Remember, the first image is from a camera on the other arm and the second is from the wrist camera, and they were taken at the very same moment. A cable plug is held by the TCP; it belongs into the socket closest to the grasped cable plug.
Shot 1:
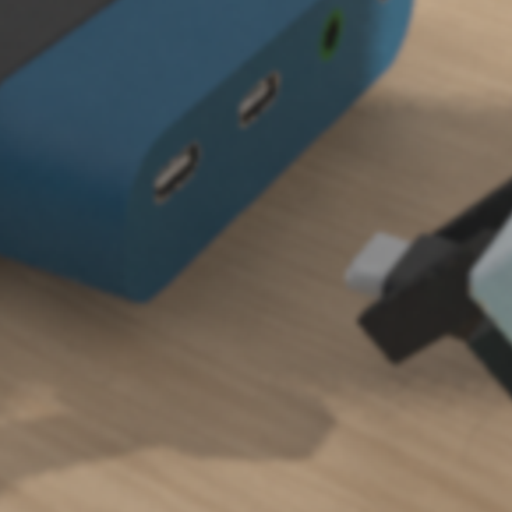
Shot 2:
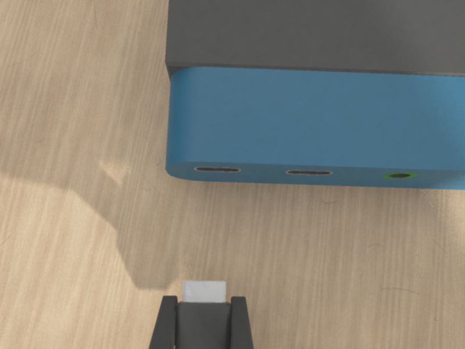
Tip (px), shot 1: (362,260)
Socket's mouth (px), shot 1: (177,172)
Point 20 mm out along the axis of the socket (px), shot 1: (283,206)
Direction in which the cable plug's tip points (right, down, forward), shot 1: [-0.87, -0.29, 0.39]
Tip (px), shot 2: (204,280)
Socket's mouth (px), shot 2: (217,169)
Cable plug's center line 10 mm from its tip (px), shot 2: (203,313)
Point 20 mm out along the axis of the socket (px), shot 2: (215,230)
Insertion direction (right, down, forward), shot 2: [0.03, -0.98, 0.21]
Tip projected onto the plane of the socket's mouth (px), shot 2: (208,171)
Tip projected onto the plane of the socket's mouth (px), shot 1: (168,197)
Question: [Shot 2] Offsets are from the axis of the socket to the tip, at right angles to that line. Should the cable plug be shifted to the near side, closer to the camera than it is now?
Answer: Yes
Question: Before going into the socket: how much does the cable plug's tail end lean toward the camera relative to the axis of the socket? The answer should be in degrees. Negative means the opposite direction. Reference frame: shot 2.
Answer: 0
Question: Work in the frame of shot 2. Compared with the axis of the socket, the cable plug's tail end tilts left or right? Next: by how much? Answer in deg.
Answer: Right, 1°
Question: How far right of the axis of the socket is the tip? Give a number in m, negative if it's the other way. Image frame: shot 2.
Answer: -0.003
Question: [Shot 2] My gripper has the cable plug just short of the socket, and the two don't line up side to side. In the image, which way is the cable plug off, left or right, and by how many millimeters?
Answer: Left, 3 mm
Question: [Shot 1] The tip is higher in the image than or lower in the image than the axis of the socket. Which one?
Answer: Lower
